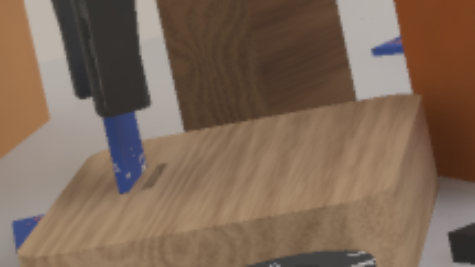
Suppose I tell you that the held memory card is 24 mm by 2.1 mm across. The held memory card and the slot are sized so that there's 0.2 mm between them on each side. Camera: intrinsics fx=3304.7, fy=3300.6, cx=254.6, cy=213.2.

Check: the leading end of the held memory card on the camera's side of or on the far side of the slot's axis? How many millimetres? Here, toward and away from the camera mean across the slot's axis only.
Can't tell exactly from this view: probably between 7 mm to the camera's side and 4 mm to the far side. I'd look again from closer, or from another side.
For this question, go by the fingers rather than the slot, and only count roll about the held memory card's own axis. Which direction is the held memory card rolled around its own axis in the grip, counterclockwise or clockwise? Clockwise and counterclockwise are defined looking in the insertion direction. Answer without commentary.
clockwise
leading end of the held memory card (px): (133, 180)
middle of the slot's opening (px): (154, 175)
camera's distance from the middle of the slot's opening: 68.9 cm
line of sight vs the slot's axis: 79°
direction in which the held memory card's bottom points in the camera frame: [0.20, 0.96, 0.20]
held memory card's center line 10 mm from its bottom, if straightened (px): (123, 134)
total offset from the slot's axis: 6 mm
